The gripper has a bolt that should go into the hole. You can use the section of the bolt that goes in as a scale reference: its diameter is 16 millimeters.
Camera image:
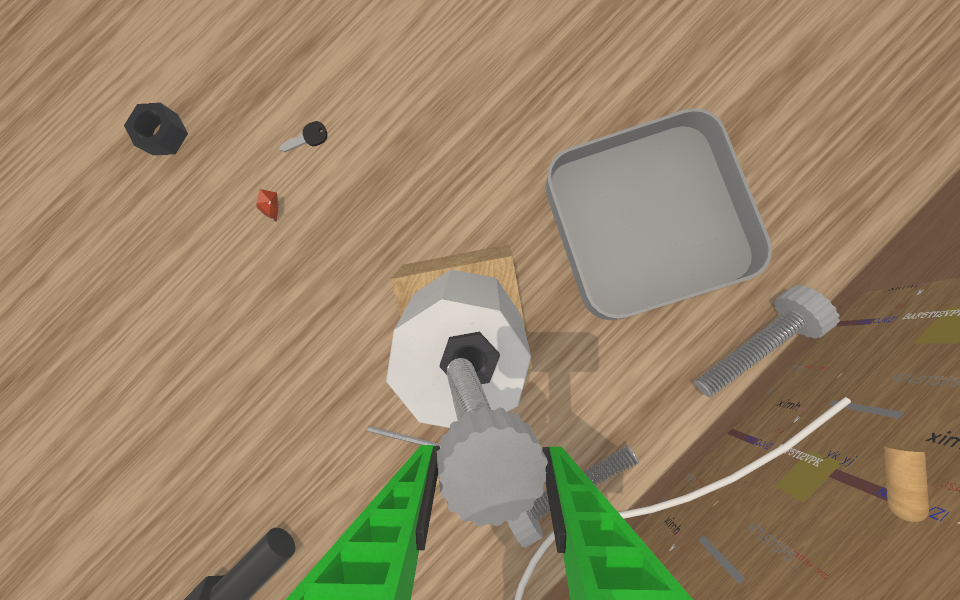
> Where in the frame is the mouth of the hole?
(469, 361)

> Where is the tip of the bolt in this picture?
(460, 370)

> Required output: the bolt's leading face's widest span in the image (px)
25

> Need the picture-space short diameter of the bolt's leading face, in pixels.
23

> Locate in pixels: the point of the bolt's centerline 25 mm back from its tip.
(465, 388)

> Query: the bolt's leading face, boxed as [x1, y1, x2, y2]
[447, 358, 472, 382]

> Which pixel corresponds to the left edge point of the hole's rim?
(454, 360)

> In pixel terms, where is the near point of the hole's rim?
(470, 348)

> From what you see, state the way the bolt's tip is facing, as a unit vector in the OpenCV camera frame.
[-0.16, -0.20, 0.97]

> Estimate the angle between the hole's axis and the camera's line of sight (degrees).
25

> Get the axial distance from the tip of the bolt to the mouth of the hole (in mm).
4.1

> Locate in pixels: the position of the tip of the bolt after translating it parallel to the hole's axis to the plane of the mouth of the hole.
(460, 367)

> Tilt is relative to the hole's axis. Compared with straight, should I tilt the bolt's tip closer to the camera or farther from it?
Closer to the camera.

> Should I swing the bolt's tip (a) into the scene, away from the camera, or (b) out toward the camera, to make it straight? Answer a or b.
b

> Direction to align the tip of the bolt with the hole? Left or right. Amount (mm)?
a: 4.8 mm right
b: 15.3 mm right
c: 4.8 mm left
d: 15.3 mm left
a

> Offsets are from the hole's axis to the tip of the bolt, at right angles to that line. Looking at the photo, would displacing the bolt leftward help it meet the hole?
No

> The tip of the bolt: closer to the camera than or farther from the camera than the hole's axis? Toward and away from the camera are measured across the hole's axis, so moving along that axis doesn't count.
Farther

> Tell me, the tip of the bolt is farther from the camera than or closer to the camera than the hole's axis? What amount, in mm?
4.1 mm farther

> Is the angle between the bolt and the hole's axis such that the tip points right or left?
Left

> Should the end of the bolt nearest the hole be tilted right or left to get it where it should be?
right
